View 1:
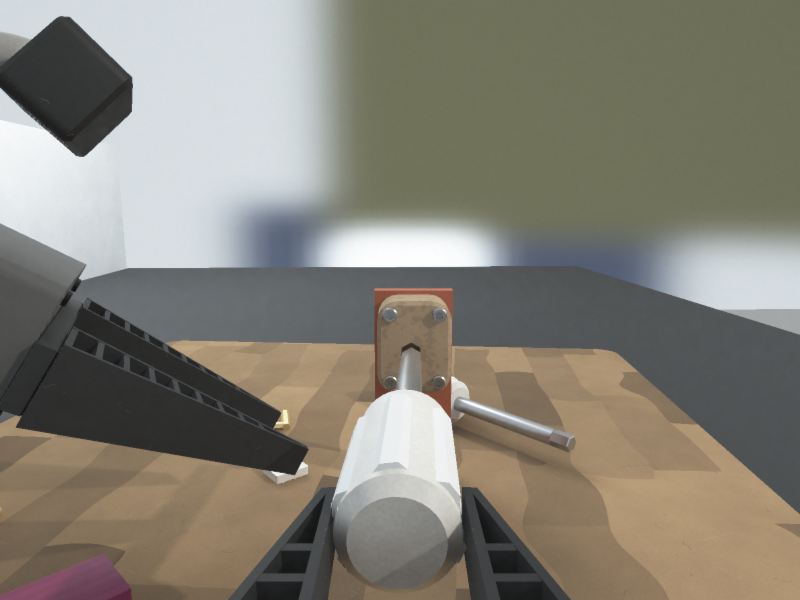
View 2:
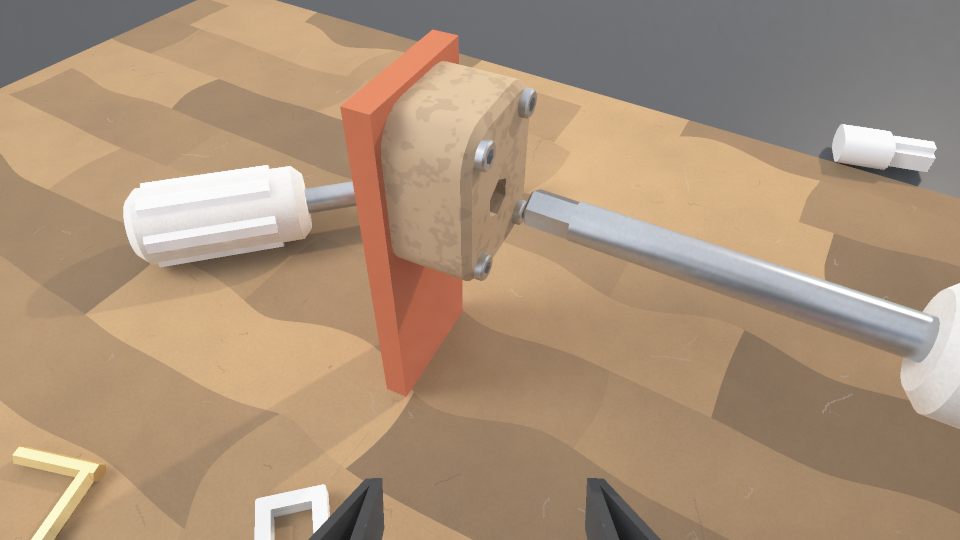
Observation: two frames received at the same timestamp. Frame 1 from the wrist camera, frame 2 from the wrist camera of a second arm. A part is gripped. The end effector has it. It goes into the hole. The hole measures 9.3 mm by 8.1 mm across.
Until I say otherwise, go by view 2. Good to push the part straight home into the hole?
Yes. It's lined up and straight, so push it straight in.
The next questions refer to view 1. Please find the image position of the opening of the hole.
[410, 353]
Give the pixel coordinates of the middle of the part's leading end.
[411, 357]
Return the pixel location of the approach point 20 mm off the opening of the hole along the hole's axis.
[412, 366]
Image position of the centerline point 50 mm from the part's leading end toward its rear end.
[408, 398]
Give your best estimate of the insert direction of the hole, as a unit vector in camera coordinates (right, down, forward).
[0.00, -0.17, 0.99]
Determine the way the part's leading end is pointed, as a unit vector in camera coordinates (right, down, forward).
[0.04, -0.17, 0.98]
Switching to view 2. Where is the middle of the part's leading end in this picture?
[530, 206]
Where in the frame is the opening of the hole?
[497, 197]
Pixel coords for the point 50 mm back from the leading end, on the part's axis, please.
[778, 289]
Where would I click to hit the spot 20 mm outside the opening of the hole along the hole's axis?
[587, 224]
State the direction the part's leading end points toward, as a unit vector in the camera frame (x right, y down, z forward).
[-0.89, -0.34, 0.32]
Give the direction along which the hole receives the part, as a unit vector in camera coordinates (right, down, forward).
[-0.91, -0.31, 0.29]
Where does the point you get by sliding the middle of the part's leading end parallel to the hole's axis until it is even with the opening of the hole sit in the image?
[498, 196]
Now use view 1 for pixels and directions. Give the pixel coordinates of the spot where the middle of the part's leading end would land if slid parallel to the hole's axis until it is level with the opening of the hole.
[410, 352]
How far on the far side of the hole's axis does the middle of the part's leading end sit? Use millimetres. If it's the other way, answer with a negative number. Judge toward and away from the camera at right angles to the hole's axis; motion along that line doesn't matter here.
-0.3
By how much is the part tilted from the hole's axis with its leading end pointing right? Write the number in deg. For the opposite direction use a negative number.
2.5
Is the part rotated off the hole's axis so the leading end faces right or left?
Right
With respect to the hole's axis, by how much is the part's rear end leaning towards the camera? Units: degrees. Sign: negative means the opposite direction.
0.3
